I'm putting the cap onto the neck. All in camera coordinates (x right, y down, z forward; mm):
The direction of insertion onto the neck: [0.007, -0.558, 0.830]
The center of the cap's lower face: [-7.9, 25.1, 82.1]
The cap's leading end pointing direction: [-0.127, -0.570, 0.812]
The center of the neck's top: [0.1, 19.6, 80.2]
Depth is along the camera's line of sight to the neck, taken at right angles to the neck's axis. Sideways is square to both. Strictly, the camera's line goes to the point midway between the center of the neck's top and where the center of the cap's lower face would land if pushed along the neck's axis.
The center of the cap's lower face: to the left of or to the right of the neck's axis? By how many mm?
left, 8 mm
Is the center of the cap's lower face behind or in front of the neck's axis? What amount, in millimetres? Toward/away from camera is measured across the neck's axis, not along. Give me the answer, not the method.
behind, 6 mm
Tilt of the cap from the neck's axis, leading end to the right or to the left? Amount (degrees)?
left, 8°
